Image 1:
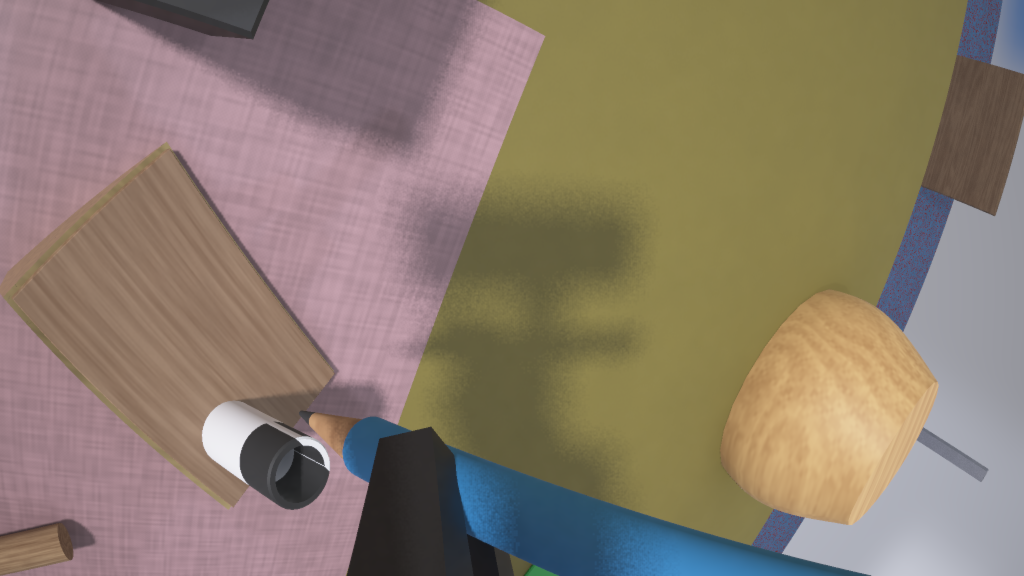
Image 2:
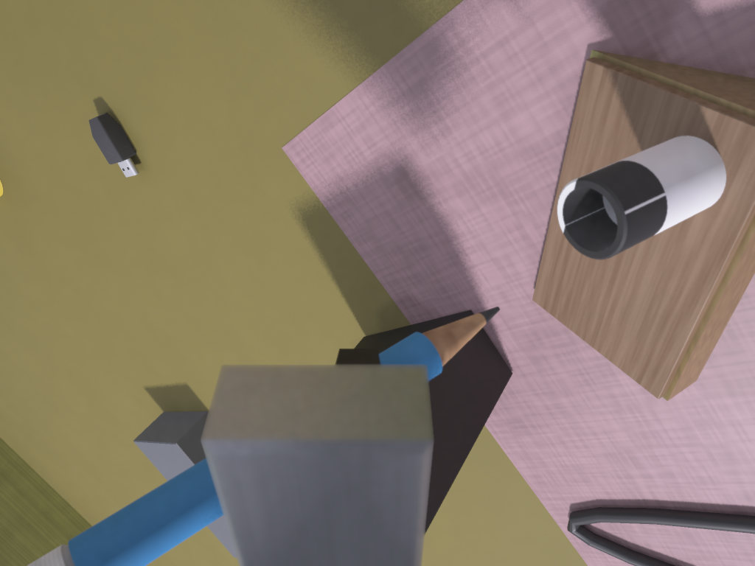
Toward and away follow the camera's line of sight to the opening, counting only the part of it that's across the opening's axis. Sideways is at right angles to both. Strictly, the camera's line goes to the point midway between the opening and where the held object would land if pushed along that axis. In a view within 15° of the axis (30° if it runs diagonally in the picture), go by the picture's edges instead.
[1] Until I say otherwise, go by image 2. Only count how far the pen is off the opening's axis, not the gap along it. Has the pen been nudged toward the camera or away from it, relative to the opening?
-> Away from it
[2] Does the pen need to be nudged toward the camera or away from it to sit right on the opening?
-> Toward it
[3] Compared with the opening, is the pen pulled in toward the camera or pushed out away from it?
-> Pushed out
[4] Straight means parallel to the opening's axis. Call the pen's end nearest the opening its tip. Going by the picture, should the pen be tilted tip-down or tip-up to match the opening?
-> tip-down
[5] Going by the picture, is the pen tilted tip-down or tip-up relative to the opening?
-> tip-up
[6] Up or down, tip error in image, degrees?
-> Up 4°
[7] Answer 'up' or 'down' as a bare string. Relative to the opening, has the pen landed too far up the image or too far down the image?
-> down
